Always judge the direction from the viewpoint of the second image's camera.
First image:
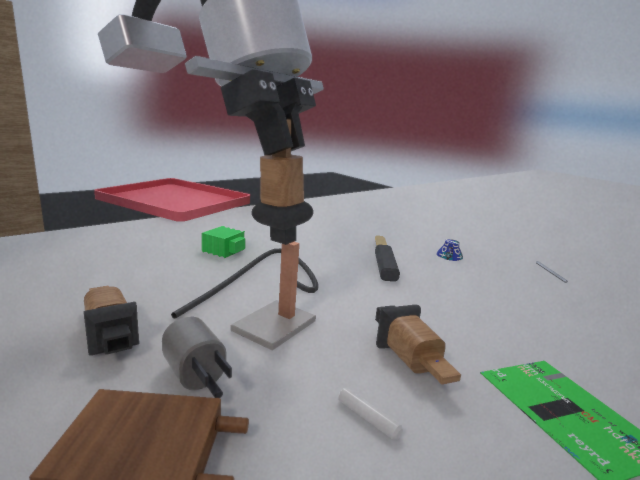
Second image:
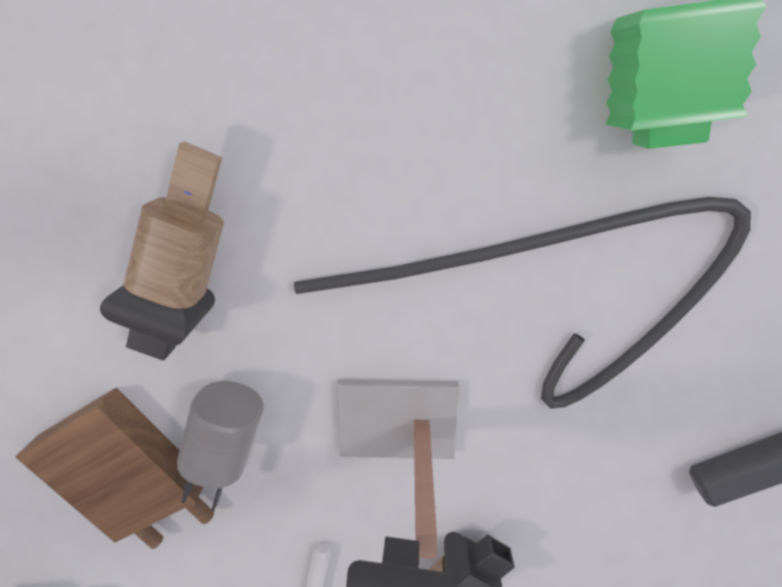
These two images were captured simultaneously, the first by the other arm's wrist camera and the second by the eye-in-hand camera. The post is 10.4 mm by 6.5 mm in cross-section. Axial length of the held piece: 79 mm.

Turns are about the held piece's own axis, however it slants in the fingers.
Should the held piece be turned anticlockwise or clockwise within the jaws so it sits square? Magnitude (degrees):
anticlockwise, 5 degrees
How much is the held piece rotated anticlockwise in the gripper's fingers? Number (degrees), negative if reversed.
-5
